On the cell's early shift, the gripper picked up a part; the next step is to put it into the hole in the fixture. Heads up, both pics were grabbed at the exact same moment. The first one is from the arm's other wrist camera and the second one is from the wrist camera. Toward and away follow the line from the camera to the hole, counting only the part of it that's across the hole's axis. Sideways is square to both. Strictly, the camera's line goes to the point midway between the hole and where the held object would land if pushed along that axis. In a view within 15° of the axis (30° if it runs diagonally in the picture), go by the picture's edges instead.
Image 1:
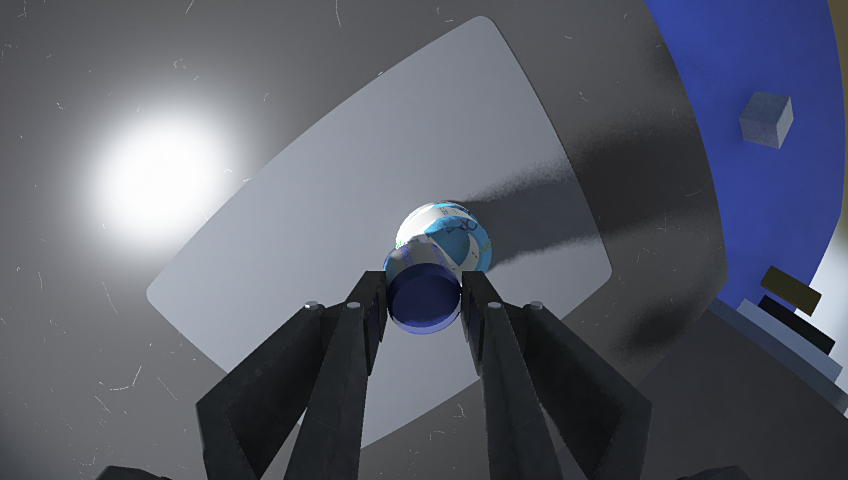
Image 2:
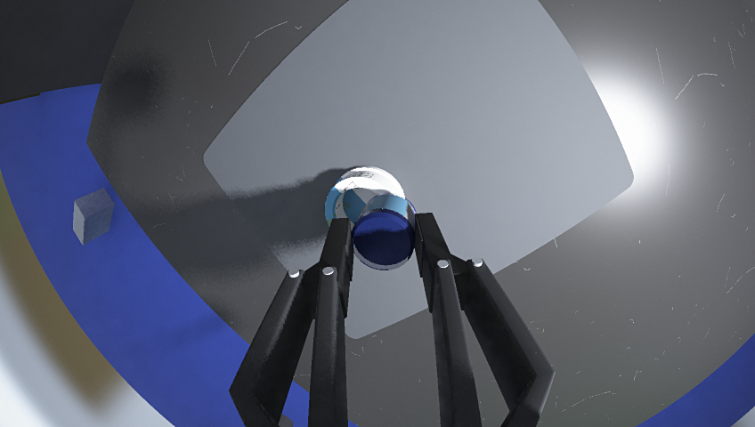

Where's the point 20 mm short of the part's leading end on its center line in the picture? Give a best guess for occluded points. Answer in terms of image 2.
(386, 230)
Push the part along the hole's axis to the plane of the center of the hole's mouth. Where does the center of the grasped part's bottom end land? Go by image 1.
(412, 263)
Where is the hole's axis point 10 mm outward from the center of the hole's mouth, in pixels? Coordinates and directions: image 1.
(455, 266)
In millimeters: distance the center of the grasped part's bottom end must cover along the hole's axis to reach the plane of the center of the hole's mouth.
5.9 mm
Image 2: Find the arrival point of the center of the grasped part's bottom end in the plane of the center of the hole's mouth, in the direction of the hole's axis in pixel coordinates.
(391, 214)
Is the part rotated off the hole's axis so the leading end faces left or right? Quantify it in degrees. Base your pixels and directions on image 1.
2° right
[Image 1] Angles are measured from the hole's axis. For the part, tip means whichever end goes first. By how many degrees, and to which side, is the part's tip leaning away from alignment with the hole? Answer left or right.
2 degrees, right
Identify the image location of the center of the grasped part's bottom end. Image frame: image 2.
(390, 217)
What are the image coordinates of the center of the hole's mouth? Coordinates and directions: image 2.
(360, 214)
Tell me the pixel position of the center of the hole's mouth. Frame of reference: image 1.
(450, 259)
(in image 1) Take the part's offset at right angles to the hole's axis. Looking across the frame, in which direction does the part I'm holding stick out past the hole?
To the left.
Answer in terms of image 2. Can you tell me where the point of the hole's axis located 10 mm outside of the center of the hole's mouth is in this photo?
(356, 219)
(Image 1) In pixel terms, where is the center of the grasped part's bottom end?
(414, 268)
